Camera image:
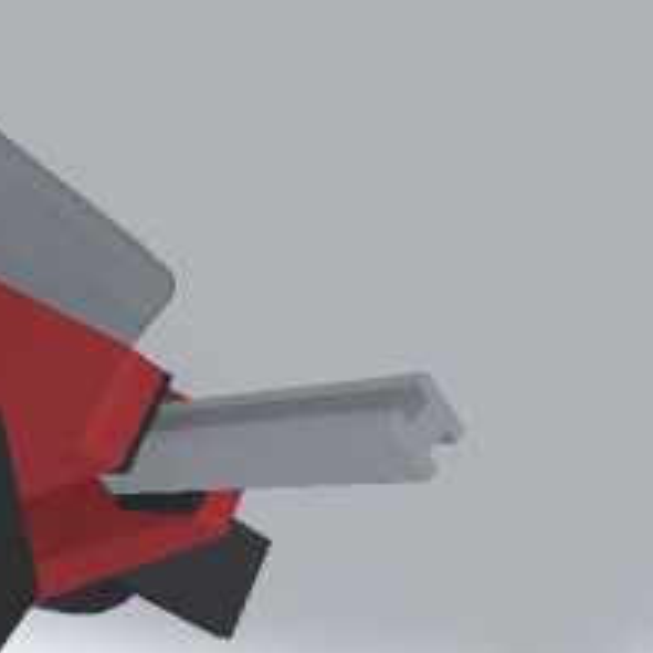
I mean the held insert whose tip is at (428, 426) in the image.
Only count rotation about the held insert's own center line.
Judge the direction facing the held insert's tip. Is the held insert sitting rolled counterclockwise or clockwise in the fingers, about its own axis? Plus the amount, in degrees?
19° clockwise

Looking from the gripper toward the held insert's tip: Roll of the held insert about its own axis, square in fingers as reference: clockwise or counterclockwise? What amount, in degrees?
19° counterclockwise

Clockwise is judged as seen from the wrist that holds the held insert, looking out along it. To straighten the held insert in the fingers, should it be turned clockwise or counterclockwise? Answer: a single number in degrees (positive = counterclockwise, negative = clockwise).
-19
